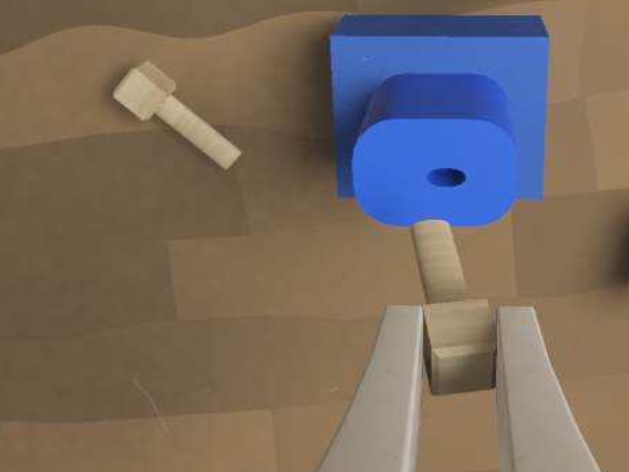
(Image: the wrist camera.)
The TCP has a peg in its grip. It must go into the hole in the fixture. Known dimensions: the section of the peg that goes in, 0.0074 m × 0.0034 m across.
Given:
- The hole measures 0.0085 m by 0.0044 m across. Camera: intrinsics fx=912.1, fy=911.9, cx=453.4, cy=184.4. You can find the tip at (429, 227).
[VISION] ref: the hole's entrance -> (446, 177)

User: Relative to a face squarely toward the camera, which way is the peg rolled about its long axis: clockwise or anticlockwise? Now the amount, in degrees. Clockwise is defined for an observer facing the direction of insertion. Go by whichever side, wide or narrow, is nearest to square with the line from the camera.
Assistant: Clockwise, 11 degrees
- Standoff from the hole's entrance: 26.7 mm
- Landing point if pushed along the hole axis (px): (434, 176)
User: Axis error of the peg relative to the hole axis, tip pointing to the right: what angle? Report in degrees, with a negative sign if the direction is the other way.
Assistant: -11
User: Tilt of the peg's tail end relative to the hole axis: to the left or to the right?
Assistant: Right
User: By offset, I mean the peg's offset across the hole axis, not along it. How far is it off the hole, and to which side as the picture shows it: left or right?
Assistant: 2.6 mm to the left
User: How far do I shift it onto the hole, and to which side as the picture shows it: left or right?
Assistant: 2.6 mm to the right
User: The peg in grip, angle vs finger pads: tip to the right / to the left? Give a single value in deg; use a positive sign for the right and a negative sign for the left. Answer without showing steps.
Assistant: -11
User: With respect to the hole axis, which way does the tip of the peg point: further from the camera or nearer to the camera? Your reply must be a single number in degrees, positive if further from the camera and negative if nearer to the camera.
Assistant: -14
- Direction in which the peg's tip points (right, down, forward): [-0.17, -0.58, 0.80]
